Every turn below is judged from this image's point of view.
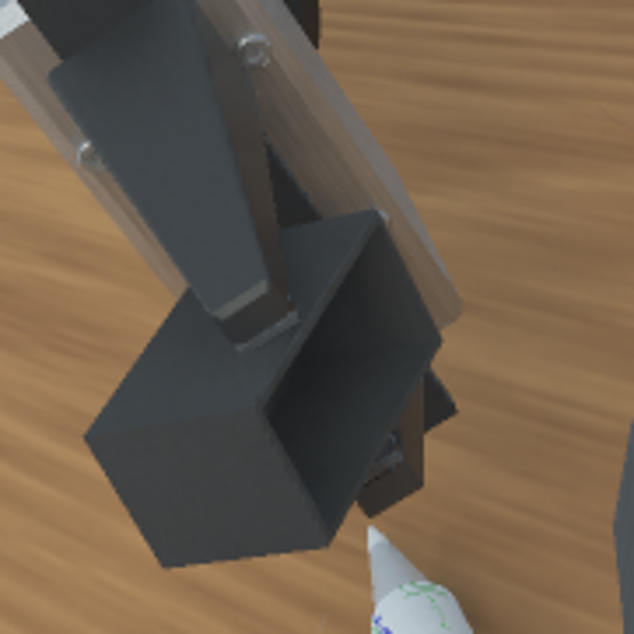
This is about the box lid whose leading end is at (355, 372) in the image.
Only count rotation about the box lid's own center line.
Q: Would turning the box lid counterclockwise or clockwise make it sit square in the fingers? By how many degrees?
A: 11.9° counterclockwise
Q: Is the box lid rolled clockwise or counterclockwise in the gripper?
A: Clockwise
